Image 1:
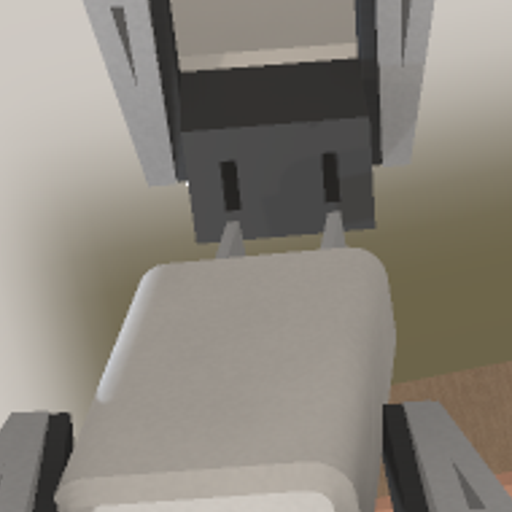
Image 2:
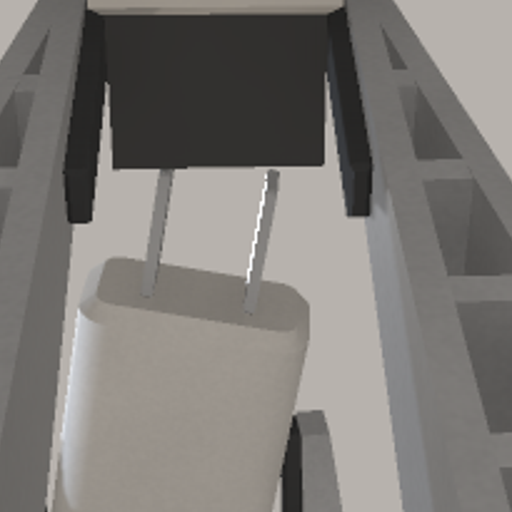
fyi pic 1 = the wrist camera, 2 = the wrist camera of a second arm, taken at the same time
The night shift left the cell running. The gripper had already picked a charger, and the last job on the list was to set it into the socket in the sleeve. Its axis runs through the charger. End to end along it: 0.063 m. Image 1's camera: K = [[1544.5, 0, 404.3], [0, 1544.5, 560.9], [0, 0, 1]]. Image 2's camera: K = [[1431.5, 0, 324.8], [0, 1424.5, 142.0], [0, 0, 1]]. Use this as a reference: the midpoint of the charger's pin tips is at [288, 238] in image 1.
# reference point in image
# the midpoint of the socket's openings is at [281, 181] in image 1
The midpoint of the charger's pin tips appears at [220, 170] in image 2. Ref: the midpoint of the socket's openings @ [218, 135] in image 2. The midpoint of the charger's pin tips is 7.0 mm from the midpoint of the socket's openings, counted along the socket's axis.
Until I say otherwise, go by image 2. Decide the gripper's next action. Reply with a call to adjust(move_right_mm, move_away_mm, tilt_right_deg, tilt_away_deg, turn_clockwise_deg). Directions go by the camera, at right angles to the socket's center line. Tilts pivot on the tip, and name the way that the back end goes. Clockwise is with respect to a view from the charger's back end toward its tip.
adjust(-0.2, -4.2, 10, 2, 5)
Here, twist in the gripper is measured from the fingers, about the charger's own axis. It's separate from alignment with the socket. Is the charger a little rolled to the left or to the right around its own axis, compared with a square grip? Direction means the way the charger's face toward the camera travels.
left
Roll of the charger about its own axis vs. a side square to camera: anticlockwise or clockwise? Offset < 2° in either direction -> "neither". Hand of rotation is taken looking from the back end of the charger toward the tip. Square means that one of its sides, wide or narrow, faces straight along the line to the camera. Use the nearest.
neither
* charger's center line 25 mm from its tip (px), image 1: [261, 341]
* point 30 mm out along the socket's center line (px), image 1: [293, 304]
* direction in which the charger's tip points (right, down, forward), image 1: [0.06, -0.62, 0.78]
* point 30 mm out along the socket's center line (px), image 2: [222, 347]
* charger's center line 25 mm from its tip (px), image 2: [190, 343]
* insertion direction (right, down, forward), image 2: [0.02, -0.88, -0.47]
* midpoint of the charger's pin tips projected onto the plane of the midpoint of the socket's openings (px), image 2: [219, 119]
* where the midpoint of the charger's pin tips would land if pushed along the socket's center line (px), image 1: [285, 212]
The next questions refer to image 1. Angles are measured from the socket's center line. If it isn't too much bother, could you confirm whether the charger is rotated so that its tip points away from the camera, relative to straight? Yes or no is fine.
Yes
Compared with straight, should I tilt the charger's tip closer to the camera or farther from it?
Closer to the camera.
